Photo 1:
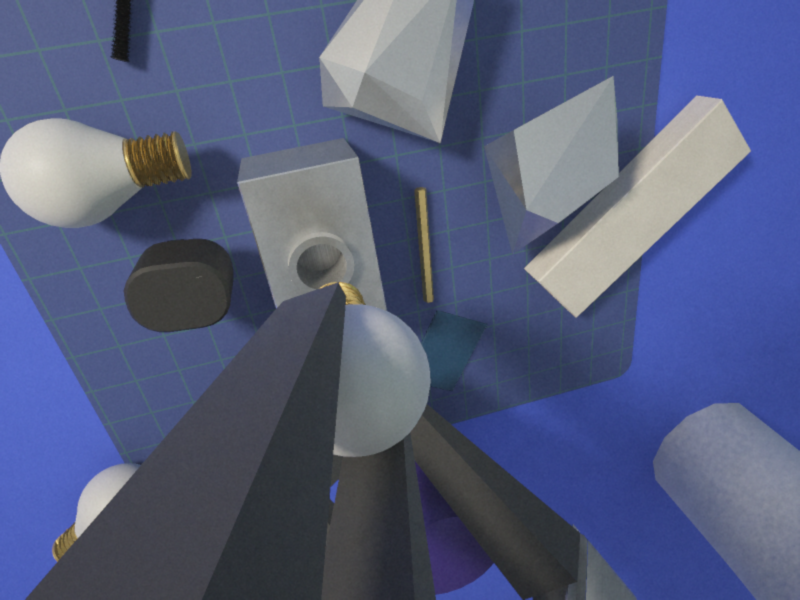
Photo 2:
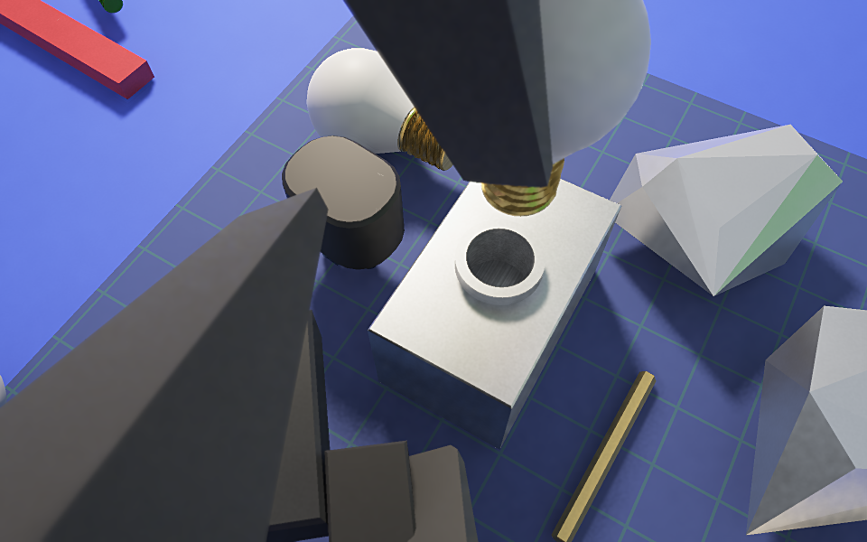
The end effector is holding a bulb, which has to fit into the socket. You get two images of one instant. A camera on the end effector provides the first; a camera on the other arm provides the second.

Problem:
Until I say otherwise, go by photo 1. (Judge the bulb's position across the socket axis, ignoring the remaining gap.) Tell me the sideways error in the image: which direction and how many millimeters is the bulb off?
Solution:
Right, 1.5 mm
